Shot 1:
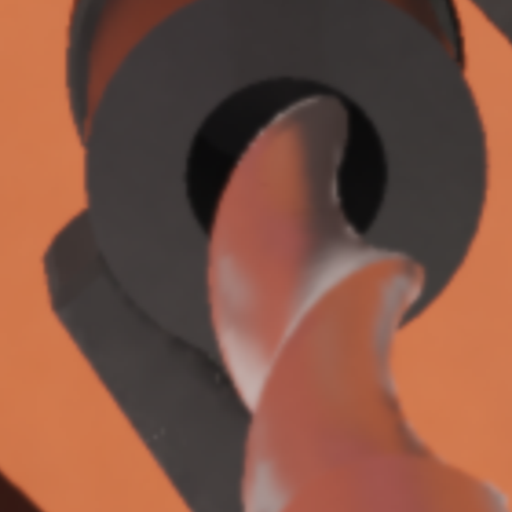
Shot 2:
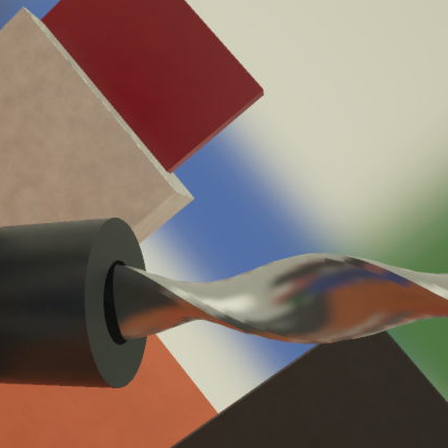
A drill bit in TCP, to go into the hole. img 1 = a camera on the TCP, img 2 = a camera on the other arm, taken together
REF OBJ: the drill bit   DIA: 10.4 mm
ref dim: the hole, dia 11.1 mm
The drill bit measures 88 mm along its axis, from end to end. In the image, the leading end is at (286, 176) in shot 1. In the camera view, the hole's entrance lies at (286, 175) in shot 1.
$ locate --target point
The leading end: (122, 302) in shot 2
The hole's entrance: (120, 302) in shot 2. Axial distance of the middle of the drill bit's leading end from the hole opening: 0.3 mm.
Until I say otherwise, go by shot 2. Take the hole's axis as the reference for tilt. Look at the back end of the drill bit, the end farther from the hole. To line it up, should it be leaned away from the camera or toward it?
Away
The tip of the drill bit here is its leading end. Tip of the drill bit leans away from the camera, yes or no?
Yes
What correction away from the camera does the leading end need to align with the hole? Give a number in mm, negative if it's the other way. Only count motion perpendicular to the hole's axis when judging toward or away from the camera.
0
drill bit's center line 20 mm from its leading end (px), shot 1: (319, 304)
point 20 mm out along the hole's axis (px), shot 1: (309, 291)
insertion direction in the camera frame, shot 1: [0.00, -0.29, 0.96]
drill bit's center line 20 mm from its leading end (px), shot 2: (280, 299)
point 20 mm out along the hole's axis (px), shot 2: (279, 299)
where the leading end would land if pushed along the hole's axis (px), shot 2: (120, 302)
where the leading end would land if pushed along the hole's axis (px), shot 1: (286, 175)
